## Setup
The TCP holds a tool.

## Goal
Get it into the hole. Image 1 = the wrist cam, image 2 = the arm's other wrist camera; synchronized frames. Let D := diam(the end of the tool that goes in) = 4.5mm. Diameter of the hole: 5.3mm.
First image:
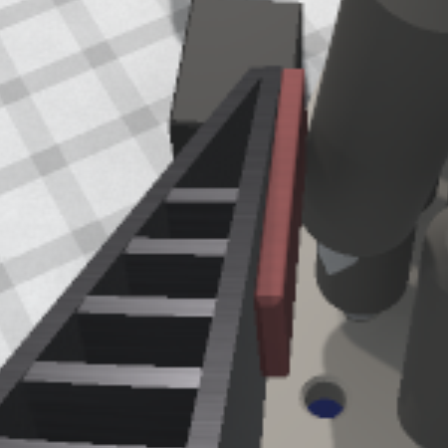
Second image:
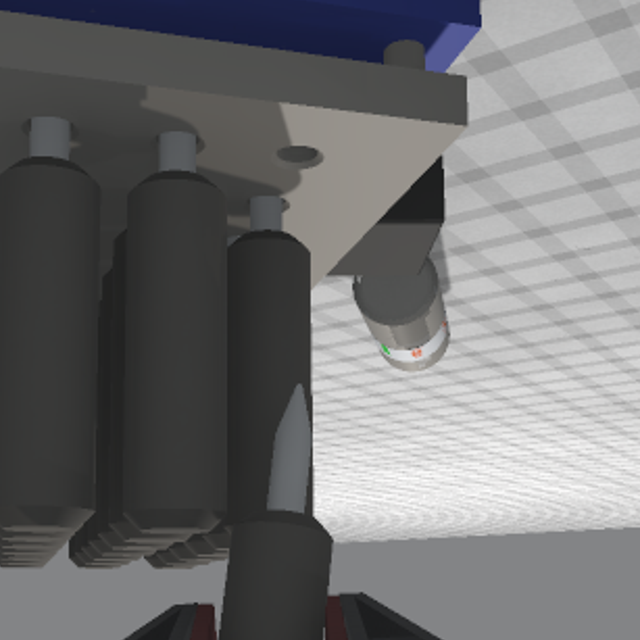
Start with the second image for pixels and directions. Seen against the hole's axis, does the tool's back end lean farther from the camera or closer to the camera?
closer
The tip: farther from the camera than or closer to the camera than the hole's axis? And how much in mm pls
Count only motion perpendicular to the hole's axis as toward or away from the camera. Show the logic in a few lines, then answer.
The second image: tip at (299, 385), hole at (297, 158)
The first image: tip at (330, 271), hole at (325, 397)
Let g be the gap along the axis, d the offset away from the second image's camera, and s the offset to the right in the second image
s ≈ -0.1 mm
In the second image it looks 27.0 mm out along the axis: 0.9 g + 0.43 d = 27.0
In the first image it looks 13.9 mm out along the axis: 0.4 g + 0.92 d - 0.02 s = 13.9
Solving: g = 28.8 mm, d = 2.6 mm
So: farther, 2.6 mm
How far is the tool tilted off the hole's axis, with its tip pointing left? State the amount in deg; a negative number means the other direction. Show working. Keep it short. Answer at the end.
Tip at (299, 385)
20 mm back along its center line: (281, 542)
If it were straight, that would be at (301, 546)
The difference has a component of 19.5 px left
At about 8.35 px/mm, that's 19.5 / 8.35 = 2.3 mm
Its back end leans asin(2.3 / 20) = 7° that way, so its tip points right
So: -7
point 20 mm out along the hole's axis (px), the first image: (328, 328)
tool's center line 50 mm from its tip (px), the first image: (422, 17)
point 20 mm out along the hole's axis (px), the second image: (299, 311)
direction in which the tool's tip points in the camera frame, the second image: [0.11, -0.95, 0.28]
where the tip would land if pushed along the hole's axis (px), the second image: (296, 167)
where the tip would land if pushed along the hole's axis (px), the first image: (326, 379)
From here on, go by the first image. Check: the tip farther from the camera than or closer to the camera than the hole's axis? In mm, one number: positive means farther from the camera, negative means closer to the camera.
2.6
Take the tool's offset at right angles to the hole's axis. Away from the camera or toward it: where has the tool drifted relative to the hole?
Away from it
